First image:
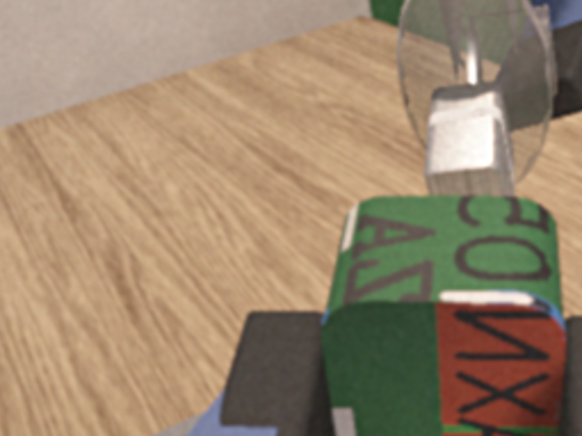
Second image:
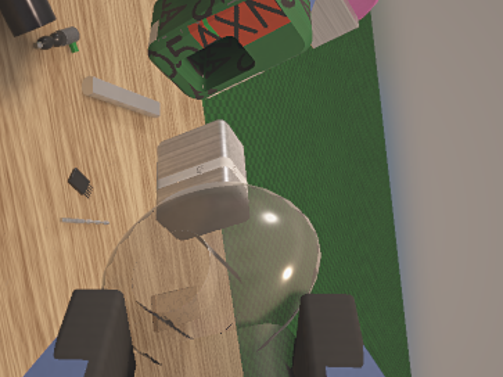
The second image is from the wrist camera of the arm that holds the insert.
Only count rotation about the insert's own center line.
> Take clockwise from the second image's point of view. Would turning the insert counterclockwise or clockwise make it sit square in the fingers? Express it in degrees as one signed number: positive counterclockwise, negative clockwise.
-24
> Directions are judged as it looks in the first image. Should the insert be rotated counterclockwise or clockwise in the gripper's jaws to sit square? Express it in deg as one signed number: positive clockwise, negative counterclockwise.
-24
